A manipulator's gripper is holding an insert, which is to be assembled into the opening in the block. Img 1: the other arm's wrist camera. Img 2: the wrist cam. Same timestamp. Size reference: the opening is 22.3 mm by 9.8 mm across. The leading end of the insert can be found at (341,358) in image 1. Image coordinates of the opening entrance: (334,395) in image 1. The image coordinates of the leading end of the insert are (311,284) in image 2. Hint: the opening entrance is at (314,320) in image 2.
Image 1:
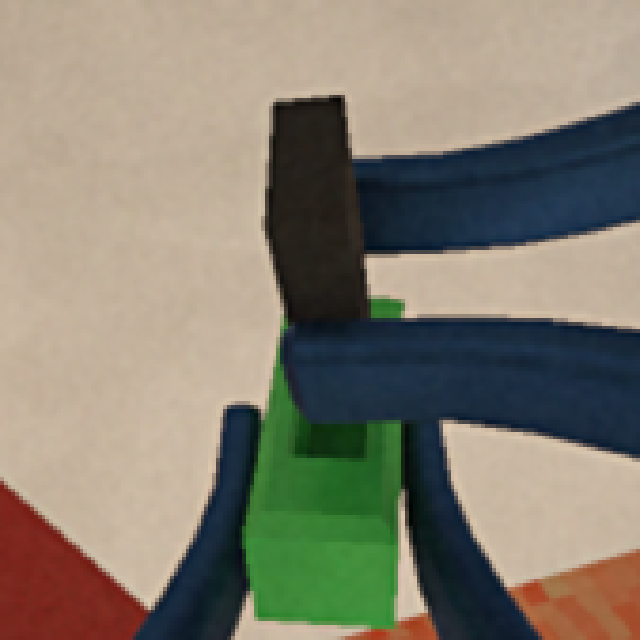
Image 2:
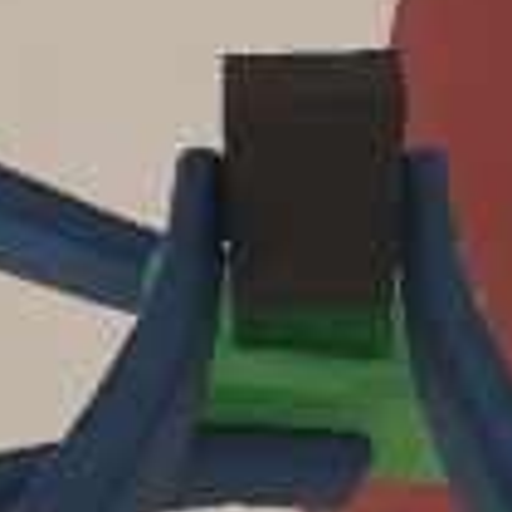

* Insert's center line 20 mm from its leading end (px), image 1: (323,253)
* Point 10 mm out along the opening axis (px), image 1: (333,343)
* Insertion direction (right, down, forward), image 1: [0.03, 0.75, 0.67]
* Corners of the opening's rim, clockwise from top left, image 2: (237,282), (392,300), (395,359), (232,341)
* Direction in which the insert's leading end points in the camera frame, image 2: [0.00, 0.80, 0.60]
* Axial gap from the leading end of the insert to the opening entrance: 9.2 mm
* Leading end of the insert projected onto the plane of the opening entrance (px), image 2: (300,326)
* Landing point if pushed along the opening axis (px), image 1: (342,405)
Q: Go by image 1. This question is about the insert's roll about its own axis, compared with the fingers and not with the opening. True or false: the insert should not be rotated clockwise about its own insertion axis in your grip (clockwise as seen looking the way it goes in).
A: False
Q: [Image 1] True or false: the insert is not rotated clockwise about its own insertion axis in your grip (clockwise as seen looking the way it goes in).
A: True
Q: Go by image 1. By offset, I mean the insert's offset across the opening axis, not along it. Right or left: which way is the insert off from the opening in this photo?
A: It's off to the right.
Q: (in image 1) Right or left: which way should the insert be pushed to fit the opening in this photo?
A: It should be pushed to the left.
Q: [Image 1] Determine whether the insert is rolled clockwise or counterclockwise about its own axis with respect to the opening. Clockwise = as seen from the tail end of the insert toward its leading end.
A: Counterclockwise
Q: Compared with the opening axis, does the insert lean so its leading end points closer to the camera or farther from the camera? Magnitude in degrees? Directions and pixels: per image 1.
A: 9° farther
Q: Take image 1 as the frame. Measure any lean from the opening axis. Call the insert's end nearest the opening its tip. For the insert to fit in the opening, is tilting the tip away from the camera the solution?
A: No
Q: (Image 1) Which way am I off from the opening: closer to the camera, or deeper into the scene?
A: Closer to the camera.
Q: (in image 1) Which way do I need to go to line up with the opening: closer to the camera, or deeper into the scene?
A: Deeper into the scene.
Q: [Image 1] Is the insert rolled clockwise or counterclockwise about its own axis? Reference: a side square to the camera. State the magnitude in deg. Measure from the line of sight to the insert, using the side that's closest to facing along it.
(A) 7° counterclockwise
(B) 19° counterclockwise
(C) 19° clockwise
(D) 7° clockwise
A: D
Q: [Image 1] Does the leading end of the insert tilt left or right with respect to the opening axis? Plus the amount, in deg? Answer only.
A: 6° right
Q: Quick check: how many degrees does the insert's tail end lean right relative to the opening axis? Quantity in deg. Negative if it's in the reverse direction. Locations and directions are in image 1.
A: -6
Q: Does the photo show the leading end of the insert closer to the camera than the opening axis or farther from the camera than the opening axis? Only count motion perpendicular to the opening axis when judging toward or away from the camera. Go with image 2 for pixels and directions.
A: Closer
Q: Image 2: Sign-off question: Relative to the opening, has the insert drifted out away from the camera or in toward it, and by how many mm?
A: In toward the camera, 1.6 mm
